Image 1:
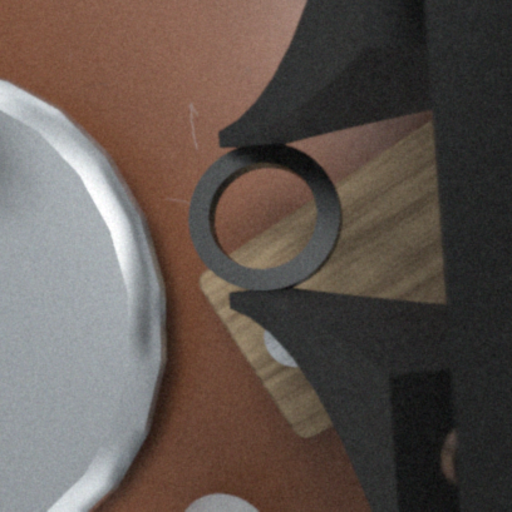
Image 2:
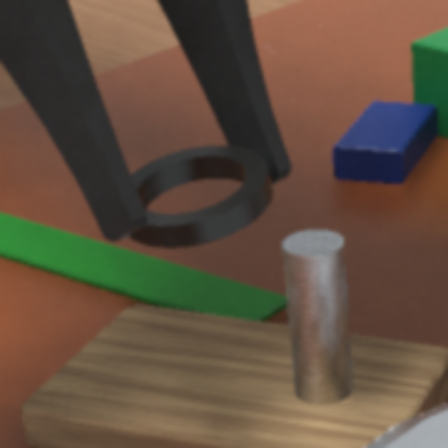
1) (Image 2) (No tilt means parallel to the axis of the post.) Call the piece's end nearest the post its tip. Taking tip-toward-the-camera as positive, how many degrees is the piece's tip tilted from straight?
-5 degrees
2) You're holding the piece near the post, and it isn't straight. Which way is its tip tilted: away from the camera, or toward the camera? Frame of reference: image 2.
away
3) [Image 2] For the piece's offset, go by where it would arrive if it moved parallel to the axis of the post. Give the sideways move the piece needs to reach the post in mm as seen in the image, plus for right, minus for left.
+18.2 mm
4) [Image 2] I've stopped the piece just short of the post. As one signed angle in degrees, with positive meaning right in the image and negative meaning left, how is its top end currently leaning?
-8°
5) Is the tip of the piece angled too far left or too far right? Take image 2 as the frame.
Too far right
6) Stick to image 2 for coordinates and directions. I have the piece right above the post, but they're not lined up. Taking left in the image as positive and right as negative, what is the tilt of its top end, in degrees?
8°
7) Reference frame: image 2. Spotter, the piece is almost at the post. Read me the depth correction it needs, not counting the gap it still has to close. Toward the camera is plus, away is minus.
-12.7 mm
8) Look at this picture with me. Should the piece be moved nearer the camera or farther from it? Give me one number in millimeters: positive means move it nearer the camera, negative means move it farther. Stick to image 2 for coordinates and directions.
-12.7 mm
